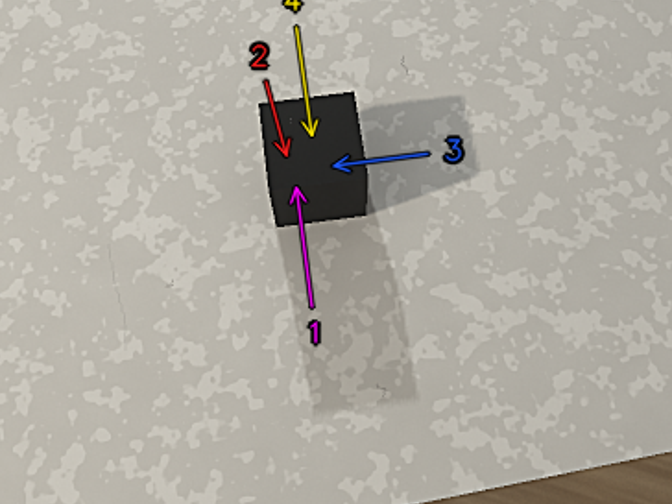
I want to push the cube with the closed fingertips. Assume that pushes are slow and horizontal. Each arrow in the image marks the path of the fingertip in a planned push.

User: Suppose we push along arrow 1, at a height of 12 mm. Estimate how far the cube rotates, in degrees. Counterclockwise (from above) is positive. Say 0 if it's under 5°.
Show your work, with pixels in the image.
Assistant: The push goes from (311, 307) to (296, 187).
In the image, it goes mostly up.
The center of mass is at (314, 161). Projected to the push's height, it's at (314, 169).
The push's line passes left of the center of mass.
Pushing up, left of the center of mass, turns it clockwise.
Answer: -29
